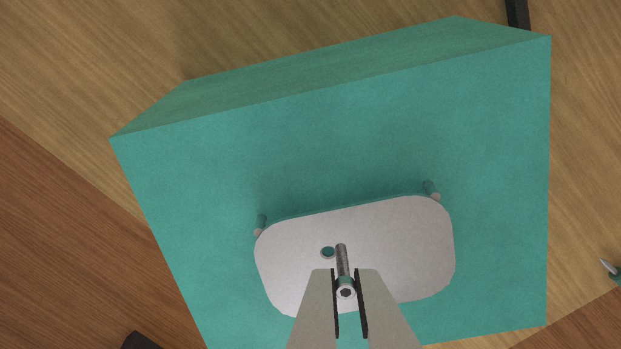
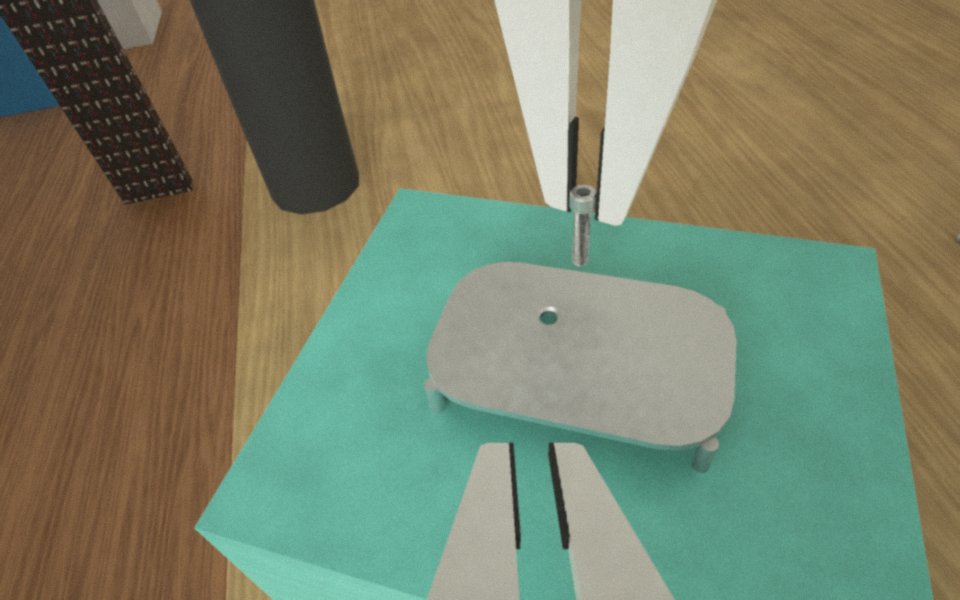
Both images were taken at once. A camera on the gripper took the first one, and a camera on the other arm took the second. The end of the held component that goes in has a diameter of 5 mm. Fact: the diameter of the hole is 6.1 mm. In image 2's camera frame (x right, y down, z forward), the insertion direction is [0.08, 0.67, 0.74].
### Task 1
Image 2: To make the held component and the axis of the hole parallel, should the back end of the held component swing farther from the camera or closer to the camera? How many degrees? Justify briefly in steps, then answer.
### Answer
If it were straight, the held component would be seen about 45° from end-on
It's seen about 45° from end-on
Its back end leans 45 - 45 = 0°
So: 0°
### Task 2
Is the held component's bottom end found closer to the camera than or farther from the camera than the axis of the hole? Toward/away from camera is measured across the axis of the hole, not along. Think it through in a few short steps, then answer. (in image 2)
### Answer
Image 2: leading end at (579, 261), hole at (548, 315)
Image 1: leading end at (340, 247), hole at (328, 252)
Let g be the gap along the axis, d the offset away from image 2's camera, and s the offset to the right in image 2
s ≈ 9.5 mm
In image 2 it looks 17.5 mm out along the axis: 0.65 g + 0.76 d - 0.03 s = 17.5
In image 1 it looks -1.9 mm out along the axis: 0.59 g - 0.76 d - 0.27 s = -1.9
Solving: g = 14.9 mm, d = 10.7 mm
So: farther
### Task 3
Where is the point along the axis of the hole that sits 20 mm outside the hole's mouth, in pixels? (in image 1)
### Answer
(330, 280)
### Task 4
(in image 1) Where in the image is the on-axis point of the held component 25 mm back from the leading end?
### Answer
(345, 287)
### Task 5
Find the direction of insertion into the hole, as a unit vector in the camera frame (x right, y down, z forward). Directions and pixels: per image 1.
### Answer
[0.00, -0.42, 0.91]
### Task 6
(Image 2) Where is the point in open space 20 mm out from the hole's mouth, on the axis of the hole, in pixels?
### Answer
(548, 273)
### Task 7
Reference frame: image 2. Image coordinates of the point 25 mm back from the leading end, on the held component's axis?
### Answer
(583, 199)
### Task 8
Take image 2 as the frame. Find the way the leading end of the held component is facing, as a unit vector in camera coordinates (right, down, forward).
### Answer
[0.08, 0.67, 0.74]
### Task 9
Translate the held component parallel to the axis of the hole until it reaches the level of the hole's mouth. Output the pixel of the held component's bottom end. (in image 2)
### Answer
(578, 292)
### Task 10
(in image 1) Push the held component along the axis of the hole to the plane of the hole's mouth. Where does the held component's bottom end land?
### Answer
(338, 228)
